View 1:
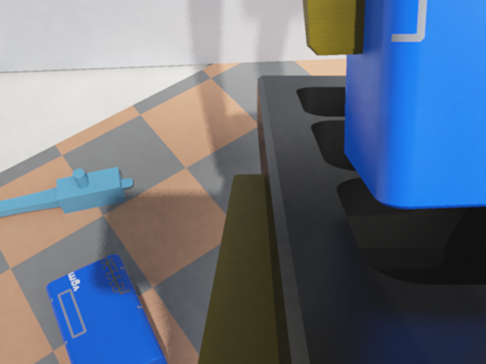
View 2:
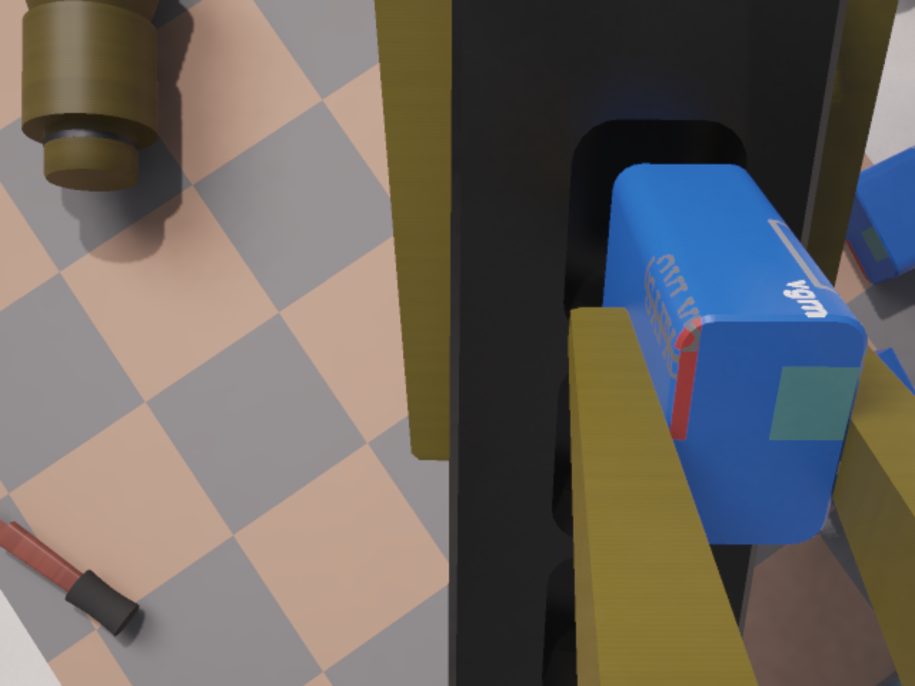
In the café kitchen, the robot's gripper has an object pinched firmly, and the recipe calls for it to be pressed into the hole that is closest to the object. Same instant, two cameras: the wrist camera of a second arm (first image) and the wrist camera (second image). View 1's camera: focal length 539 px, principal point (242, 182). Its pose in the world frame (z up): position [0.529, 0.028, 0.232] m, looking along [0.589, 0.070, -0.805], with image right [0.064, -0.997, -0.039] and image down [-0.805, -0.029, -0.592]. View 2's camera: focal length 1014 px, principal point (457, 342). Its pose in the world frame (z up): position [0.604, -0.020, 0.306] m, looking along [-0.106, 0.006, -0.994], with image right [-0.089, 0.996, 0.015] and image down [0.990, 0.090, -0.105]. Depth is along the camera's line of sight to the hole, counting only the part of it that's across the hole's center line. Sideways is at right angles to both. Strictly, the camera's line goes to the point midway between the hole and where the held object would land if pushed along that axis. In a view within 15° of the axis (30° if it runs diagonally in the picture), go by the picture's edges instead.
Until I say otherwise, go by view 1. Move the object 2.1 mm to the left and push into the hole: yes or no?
No. That move goes the wrong way. Tilt the object's rear end 3° to the right and 3° nearer to the camera, pivoting on its tip. Shift the object 2.1 mm to the right. Then slide it straight in.
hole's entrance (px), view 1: (431, 220)
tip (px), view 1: (422, 173)
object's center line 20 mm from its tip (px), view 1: (433, 23)
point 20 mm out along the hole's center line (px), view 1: (452, 80)
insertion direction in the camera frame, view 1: [0.00, 0.93, 0.38]
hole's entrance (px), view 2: (652, 236)
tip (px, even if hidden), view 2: (673, 260)
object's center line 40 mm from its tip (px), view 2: (749, 426)
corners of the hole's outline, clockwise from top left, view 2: (574, 118), (753, 121), (723, 344), (561, 340)
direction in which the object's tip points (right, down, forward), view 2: [0.00, -0.49, 0.87]
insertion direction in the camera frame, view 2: [0.03, -0.43, 0.90]
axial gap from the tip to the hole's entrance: 6.9 mm
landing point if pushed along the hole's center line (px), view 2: (665, 242)
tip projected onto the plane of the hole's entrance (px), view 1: (416, 217)
